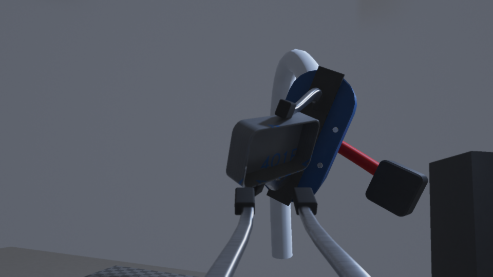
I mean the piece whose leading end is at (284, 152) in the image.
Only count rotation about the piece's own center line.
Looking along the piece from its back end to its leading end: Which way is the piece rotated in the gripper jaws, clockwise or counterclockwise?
clockwise
